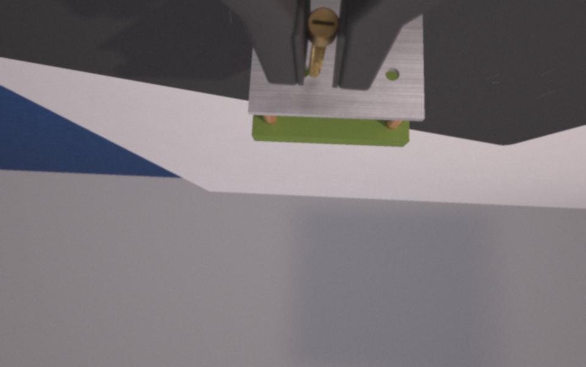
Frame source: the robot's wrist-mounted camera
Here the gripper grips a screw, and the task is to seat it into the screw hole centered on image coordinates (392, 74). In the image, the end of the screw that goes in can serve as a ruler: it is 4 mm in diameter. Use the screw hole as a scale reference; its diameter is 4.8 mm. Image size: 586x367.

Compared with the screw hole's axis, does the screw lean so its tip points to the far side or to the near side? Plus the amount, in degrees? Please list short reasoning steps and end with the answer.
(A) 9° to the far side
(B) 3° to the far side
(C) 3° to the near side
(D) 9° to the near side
Tip at (314, 72)
30 mm back along its center line: (322, 28)
If it were straight, that would be at (319, 8)
The difference has a component of 17.2 px to the near side
At about 3.84 px/mm, that's 17.2 / 3.84 = 4.5 mm
Its tail end leans asin(4.5 / 30) = 9° that way, so its tip points to the far side
Answer: A

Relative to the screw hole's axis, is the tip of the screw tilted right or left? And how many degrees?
left, 4°

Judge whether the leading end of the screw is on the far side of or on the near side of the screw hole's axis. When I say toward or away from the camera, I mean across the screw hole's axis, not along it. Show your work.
Tip at (314, 72), screw hole at (392, 74)
Gap along the axis ≈ 4.1 mm
Pushed straight in, it lands at (313, 78)
Its miss has a component of 26.2 px to the near side
Scale that way ≈ 2.73 px/mm
Offset = 26.2 / 2.73 = 9.6 mm
Answer: near side
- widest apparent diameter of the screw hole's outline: 14 px
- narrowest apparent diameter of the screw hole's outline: 13 px
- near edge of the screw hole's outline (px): (390, 80)
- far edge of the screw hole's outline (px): (394, 68)
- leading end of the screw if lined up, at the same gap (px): (395, 68)
